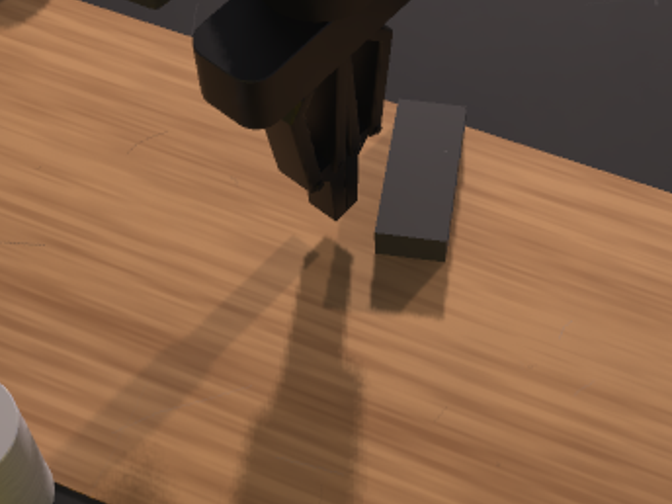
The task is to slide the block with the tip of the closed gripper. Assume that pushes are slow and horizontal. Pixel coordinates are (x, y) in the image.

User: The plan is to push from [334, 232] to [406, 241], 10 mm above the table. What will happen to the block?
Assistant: It slides, and turns counterclockwise by about 25° (seen from above).
